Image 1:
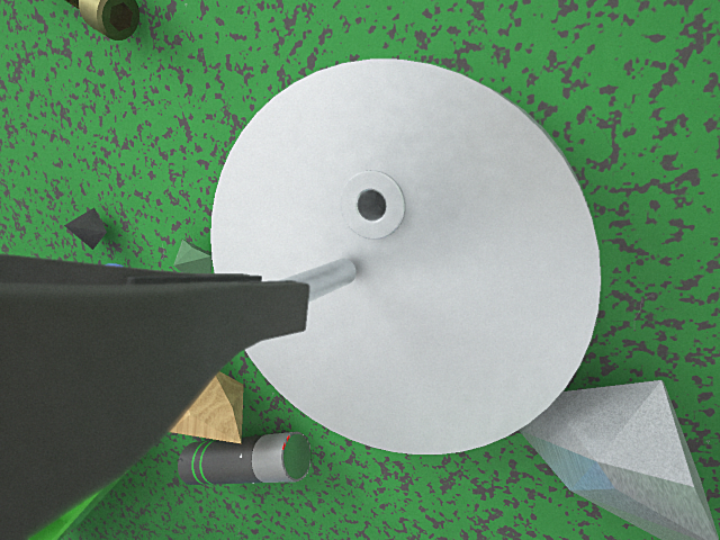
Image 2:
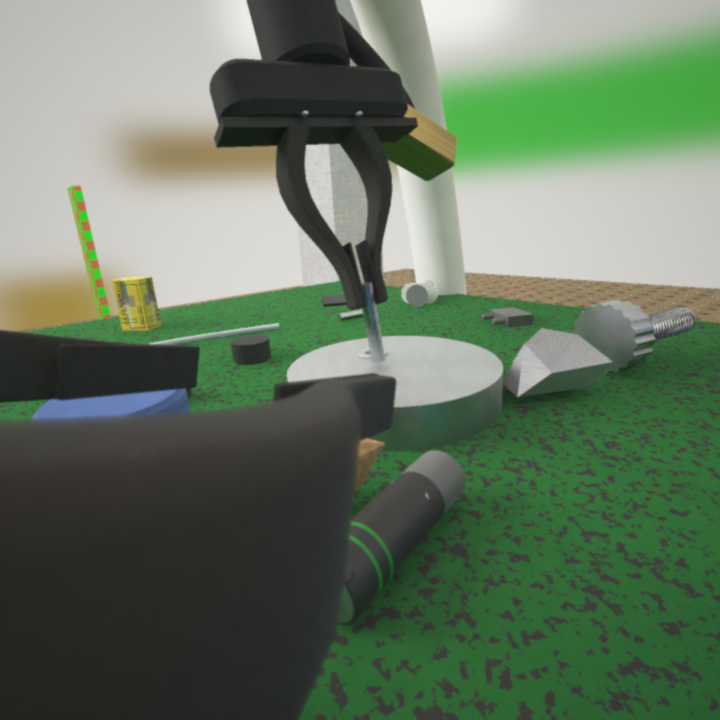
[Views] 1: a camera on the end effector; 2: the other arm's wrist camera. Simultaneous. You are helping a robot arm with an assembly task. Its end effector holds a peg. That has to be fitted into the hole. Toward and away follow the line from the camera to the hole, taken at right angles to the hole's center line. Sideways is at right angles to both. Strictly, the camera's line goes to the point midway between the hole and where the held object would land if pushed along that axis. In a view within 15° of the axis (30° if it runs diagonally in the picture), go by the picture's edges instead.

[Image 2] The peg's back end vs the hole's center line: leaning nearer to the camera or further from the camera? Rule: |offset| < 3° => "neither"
neither

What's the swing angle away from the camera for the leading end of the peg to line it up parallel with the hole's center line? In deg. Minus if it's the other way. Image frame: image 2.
1

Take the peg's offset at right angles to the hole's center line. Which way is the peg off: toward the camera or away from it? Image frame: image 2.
Toward the camera, 23 mm.

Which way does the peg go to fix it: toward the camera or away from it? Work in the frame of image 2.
Away from the camera, 23 mm.

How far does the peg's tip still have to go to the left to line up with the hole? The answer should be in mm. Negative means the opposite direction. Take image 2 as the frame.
4

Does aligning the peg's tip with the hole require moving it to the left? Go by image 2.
Yes

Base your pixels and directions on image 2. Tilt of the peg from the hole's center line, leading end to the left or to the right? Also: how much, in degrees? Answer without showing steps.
Right, 7°

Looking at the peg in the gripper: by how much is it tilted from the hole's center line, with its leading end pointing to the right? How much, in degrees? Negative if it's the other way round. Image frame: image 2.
7
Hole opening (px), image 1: [370, 206]
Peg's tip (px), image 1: [344, 271]
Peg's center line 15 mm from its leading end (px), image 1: [318, 281]
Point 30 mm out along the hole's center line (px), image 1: [324, 226]
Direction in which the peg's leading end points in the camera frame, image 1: [0.49, -0.21, 0.85]
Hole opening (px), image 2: [372, 352]
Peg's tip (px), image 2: [378, 360]
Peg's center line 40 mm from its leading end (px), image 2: [367, 297]
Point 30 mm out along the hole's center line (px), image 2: [369, 308]
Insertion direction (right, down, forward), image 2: [0.06, 0.96, 0.29]
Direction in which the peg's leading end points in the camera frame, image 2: [0.18, 0.95, 0.27]
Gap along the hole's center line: 1 mm
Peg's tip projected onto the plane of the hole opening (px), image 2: [378, 362]
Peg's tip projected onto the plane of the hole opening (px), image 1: [346, 270]

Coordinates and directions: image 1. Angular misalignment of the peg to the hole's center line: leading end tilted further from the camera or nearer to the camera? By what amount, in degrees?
Nearer, 2°

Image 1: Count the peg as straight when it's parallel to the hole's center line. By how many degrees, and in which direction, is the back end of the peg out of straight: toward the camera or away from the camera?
2°, away from the camera
